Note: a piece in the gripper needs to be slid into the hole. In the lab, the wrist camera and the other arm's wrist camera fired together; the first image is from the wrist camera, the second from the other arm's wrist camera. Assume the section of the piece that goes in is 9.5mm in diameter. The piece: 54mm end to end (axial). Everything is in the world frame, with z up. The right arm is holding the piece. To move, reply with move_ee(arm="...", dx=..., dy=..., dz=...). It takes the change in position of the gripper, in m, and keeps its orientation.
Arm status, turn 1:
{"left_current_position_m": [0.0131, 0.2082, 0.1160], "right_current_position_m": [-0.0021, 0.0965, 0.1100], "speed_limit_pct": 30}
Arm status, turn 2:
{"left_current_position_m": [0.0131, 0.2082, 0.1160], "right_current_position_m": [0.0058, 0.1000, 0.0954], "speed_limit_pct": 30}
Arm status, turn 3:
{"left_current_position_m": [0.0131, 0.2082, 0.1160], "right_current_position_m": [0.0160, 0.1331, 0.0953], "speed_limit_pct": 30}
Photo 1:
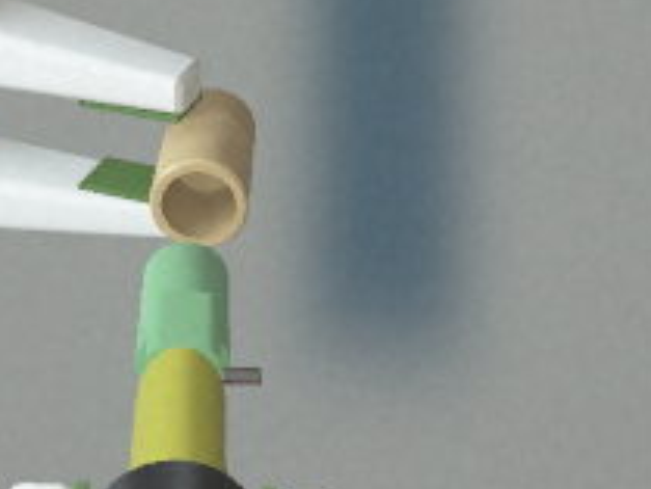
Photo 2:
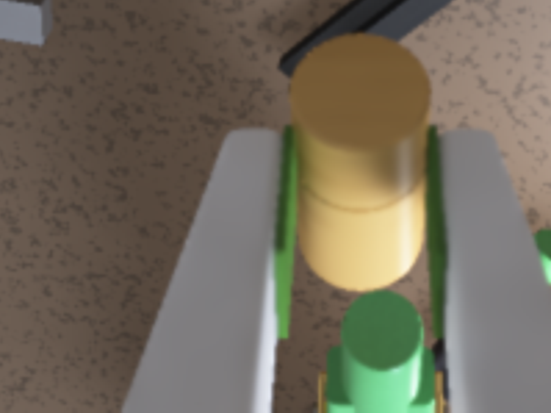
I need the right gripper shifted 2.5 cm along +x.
move_ee(arm="right", dx=0.0250, dy=0.0000, dz=0.0000)
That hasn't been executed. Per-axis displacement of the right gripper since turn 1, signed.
[0.0181, 0.0366, -0.0147]
